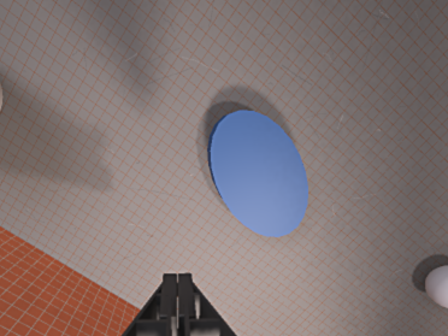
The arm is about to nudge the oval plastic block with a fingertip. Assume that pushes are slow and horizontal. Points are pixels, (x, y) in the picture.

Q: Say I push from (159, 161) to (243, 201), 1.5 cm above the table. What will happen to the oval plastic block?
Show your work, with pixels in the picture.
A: In the picture, it goes mostly right.
The center of mass is at (256, 176).
The push's line passes below the center of mass.
Pushing right, below the center of mass, turns it counterclockwise.
Answer: It slides, and turns counterclockwise by about 20° (seen from above).
